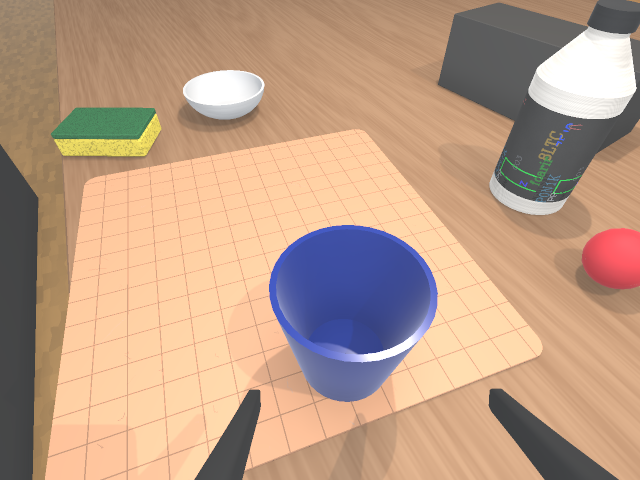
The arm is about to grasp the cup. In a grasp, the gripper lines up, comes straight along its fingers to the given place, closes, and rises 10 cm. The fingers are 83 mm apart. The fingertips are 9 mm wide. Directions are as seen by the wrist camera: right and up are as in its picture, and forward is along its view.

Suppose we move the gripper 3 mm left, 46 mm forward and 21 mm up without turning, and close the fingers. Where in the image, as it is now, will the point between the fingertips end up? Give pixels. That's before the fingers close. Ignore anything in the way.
(354, 315)

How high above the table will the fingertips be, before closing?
72 mm

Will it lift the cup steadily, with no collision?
Yes.

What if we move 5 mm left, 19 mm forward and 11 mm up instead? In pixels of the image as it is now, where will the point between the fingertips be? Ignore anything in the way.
(355, 352)

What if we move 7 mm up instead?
(375, 378)

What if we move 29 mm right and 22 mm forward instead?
(436, 376)
